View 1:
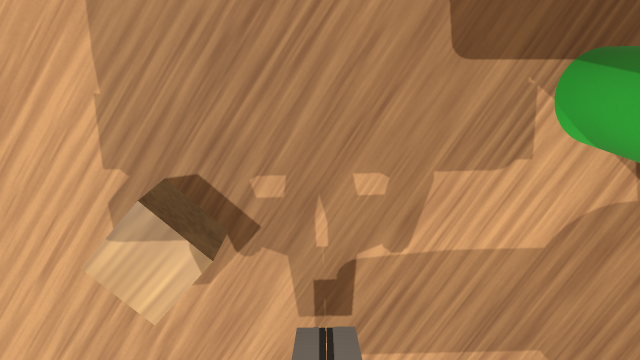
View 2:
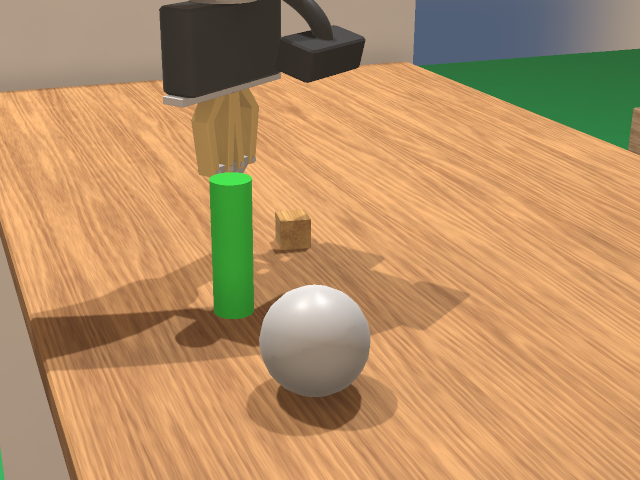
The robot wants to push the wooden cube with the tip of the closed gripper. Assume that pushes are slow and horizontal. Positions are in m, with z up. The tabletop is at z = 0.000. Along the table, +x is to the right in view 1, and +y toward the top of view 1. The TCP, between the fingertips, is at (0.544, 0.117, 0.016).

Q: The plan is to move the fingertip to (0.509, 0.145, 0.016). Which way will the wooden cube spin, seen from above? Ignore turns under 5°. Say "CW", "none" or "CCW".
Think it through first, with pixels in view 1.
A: The push goes from (326, 346) to (199, 254).
In view 1, it goes mostly left.
The center of mass is at (160, 248). Projected to the push's height, it's at (155, 253).
The push's line passes above the center of mass.
Pushing left, above the center of mass, turns it counterclockwise.
Answer: CCW
